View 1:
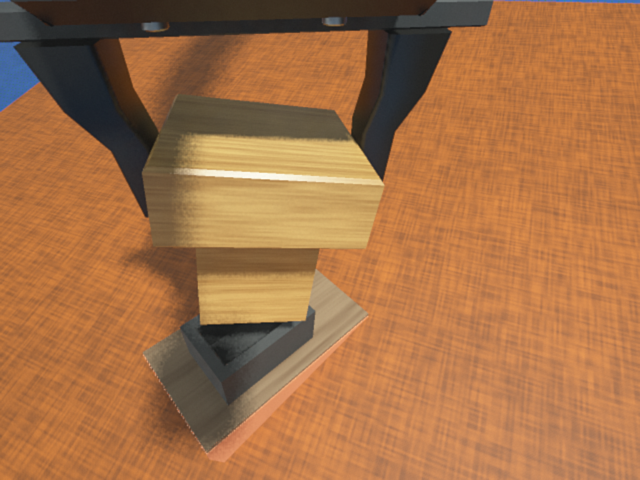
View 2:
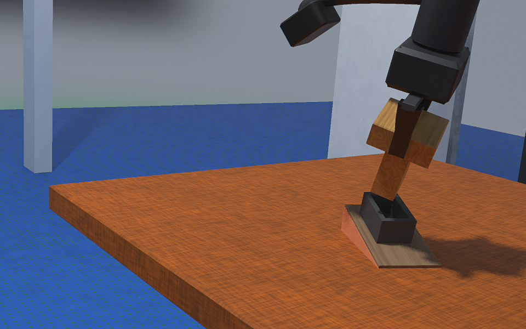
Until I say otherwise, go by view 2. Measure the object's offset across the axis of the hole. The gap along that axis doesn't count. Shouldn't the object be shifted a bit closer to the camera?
No
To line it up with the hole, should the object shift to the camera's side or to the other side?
the other side
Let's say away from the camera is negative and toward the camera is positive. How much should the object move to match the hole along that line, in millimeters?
-2.2 mm
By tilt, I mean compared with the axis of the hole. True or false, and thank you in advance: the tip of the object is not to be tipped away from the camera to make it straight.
True
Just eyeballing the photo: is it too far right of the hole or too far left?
It's too far left.
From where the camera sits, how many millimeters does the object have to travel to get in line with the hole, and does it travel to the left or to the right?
6.6 mm, to the right
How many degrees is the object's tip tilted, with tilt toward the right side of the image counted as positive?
-6°
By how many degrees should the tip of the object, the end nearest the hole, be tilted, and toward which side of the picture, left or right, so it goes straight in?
6° to the right
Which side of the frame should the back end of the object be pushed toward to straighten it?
Left
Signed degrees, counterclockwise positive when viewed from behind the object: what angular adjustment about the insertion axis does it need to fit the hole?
+34
